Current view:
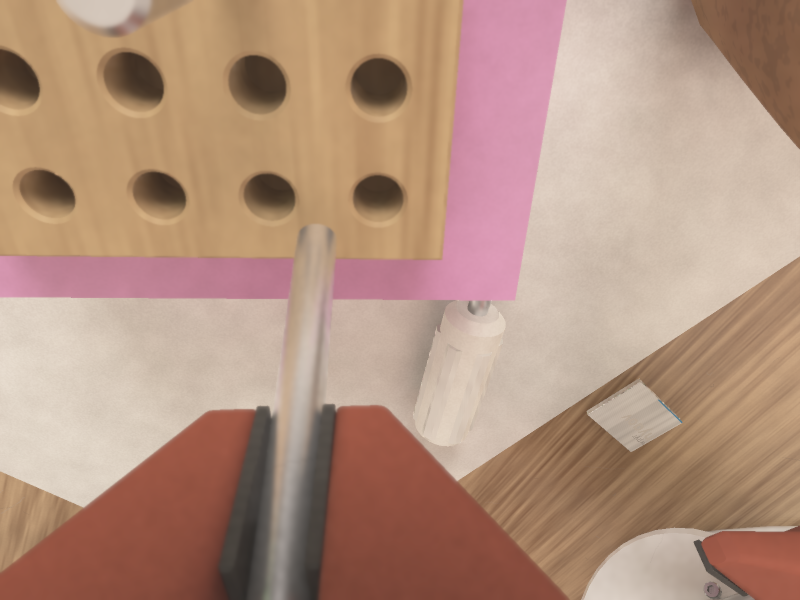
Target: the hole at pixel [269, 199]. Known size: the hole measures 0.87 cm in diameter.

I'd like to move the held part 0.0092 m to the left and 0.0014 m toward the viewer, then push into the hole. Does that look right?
Not yet. Tilt the held part's rear end 4 degrees to the left and 12 degrees toward the viewer, pivoting on its tip. Then make that move, and slide it straight in.
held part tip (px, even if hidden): (317, 236)
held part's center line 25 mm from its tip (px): (304, 357)
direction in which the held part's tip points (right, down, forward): [-0.03, -0.74, 0.68]
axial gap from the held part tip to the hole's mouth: 0.0052 m
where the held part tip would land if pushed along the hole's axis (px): (319, 221)
